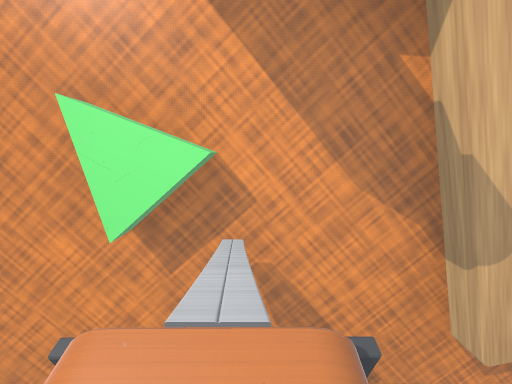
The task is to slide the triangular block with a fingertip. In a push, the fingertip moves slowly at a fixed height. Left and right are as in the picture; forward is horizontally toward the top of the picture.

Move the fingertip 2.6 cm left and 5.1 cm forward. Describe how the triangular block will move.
It slides, and turns counterclockwise by about 25° (seen from above).

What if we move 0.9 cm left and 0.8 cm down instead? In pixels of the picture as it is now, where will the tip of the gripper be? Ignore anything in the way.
(218, 238)

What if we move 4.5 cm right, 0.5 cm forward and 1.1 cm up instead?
(320, 241)

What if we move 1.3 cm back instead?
(233, 266)
